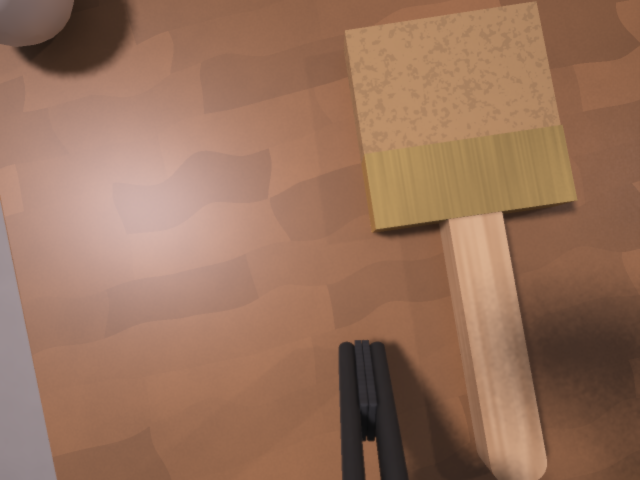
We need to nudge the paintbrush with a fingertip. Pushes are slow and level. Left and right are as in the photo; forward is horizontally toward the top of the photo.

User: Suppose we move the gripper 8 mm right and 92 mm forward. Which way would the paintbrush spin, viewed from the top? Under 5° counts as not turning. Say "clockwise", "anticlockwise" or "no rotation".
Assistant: clockwise

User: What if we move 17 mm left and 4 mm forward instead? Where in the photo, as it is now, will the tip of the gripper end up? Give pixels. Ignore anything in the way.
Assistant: (309, 344)
